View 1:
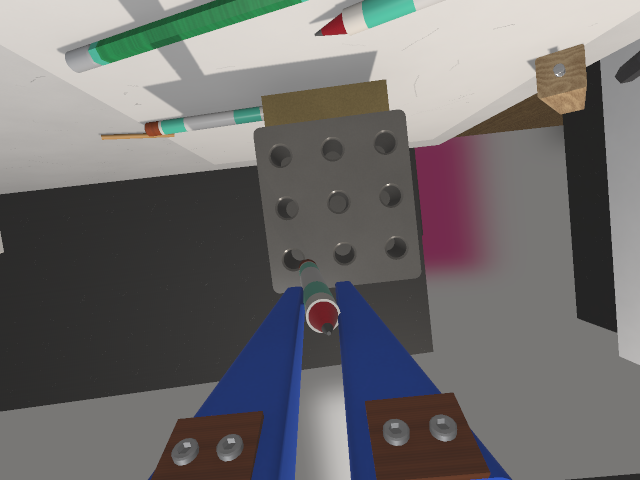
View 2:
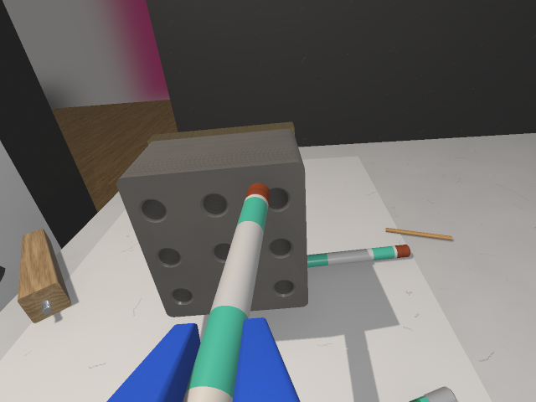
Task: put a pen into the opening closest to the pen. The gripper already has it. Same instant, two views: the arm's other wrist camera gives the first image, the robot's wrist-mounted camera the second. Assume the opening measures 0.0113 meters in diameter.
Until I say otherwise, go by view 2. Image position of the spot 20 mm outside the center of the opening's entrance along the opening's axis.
(279, 224)
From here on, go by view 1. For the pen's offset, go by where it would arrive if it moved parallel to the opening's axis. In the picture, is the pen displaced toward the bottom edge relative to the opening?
Yes
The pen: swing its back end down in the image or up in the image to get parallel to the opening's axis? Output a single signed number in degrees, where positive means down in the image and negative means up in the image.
0
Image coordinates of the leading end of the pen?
(307, 267)
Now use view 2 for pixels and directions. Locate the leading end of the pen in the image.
(259, 191)
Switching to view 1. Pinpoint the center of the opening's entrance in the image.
(293, 259)
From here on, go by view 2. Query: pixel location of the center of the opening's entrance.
(276, 200)
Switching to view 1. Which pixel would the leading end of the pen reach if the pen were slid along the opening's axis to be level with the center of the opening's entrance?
(307, 267)
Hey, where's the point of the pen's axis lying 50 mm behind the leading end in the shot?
(313, 284)
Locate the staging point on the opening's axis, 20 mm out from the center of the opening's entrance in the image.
(289, 264)
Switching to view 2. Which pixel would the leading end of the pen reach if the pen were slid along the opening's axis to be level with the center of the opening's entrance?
(259, 191)
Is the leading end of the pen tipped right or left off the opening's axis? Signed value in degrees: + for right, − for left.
+7
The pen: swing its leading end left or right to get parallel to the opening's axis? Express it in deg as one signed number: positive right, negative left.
-7
